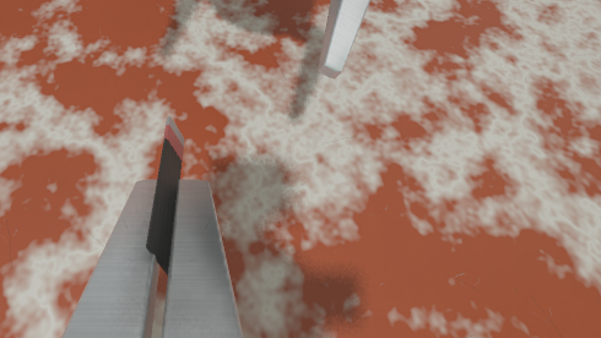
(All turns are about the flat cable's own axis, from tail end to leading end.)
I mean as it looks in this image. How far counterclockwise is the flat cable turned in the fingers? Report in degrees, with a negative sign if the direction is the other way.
27
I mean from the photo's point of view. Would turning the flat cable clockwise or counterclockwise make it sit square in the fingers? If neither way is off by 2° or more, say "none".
clockwise
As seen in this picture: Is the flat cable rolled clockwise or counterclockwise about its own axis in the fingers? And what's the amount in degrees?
counterclockwise, 27°
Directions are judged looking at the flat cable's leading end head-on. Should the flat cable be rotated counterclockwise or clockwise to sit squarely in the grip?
counterclockwise
